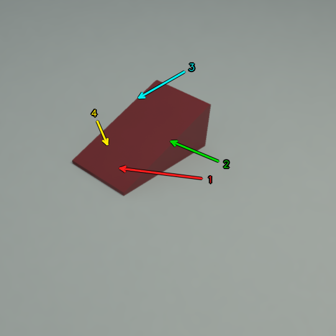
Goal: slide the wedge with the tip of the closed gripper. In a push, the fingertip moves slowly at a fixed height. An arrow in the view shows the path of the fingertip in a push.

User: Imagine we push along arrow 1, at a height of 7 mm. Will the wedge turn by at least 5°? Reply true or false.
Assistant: true
